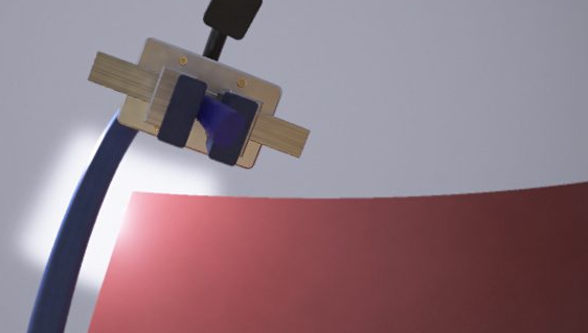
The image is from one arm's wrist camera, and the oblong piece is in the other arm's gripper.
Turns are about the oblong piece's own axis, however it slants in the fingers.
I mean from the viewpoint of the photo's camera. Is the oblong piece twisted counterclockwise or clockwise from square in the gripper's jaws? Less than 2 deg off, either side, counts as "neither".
Clockwise
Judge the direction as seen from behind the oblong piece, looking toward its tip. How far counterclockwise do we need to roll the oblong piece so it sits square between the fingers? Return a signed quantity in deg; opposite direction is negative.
-15
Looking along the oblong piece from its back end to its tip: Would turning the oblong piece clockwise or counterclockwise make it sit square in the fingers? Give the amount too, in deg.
Clockwise, 15 deg
